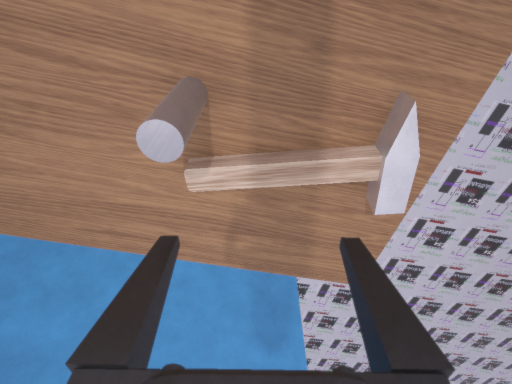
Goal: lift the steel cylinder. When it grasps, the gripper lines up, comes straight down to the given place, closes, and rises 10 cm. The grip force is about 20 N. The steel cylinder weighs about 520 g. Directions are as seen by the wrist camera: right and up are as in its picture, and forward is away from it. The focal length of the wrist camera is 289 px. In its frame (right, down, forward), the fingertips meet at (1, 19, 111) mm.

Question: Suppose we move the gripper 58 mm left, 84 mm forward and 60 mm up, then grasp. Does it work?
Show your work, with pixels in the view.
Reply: Open fingertips: (126, 130) and (217, 130)
Their height above the table: 80 mm
Way in: clear.
The fingers overlap it by 20 mm from their tips.
Width at the pads: 28 mm
Once gripped, the pads press on it head-on.
Weight: about 520 g
Center of mass: (178, 113), 1 mm horizontally from the middle of where it's gripped
The pads can hold that.
Answer: Yes
